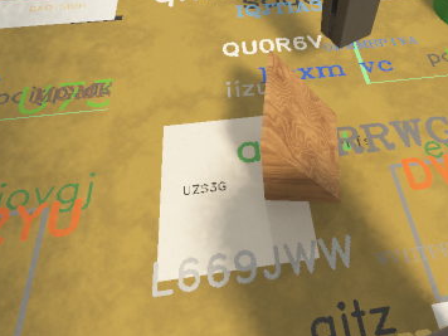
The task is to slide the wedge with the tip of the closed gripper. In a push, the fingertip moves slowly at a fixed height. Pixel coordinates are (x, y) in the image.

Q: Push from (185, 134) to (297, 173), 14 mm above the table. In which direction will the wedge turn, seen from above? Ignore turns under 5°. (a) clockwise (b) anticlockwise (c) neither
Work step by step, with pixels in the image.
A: In the image, it goes mostly right.
The center of mass is at (293, 136).
The push's line passes below the center of mass.
Pushing right, below the center of mass, turns it counterclockwise.
Answer: b
